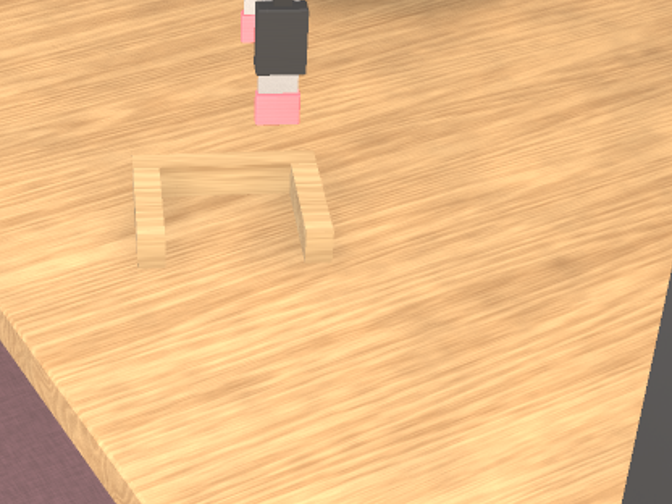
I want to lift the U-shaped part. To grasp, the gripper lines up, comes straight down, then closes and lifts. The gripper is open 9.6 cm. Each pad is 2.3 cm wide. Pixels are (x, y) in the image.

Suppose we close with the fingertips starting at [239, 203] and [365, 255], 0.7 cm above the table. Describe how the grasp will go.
It's held firmly, and lifts cleanly.
